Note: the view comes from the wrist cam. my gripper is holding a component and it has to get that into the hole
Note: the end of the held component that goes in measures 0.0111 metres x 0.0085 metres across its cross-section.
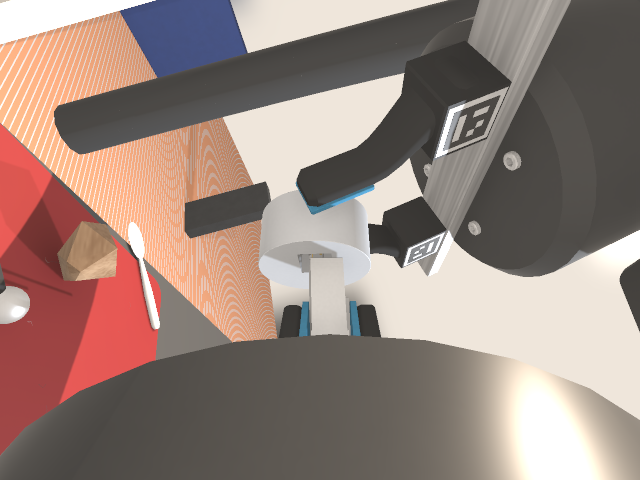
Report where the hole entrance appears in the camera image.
(315, 263)
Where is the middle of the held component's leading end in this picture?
(325, 265)
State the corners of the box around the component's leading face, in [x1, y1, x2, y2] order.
[308, 256, 342, 272]
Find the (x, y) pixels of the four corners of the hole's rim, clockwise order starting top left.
(297, 254), (331, 253), (333, 271), (301, 272)
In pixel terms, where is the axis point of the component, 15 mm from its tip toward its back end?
(327, 318)
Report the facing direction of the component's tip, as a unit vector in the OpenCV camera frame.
[-0.03, -0.89, 0.45]
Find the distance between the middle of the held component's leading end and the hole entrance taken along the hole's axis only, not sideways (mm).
0.5 mm
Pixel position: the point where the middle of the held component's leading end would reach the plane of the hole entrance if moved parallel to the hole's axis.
(325, 263)
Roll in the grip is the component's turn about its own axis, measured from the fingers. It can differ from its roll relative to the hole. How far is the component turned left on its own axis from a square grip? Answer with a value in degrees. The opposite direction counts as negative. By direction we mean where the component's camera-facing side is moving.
-5
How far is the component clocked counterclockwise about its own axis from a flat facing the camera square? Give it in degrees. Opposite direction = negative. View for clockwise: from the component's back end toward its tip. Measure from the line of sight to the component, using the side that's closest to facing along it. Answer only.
-5
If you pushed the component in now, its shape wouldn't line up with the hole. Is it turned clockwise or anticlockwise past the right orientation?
It's turned clockwise past it.
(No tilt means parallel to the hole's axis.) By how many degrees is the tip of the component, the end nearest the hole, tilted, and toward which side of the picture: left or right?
2° to the left
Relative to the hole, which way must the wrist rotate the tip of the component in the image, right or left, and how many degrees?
Right, 2 degrees
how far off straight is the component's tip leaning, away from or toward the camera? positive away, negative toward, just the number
-3°
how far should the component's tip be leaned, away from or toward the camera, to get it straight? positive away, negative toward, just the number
+3°
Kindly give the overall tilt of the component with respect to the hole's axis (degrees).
3°
